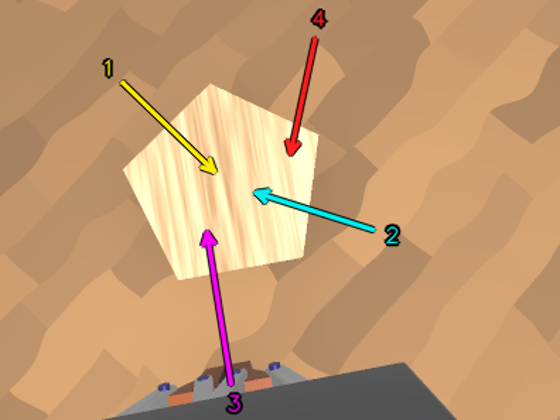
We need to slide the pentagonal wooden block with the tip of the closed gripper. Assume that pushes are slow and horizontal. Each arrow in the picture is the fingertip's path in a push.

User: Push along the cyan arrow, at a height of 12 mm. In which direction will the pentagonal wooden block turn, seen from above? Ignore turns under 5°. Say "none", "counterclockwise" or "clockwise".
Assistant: none

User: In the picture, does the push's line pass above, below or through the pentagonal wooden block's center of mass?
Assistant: Through it

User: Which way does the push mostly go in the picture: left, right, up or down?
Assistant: left

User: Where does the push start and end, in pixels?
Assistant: From [373, 229] to [256, 192]
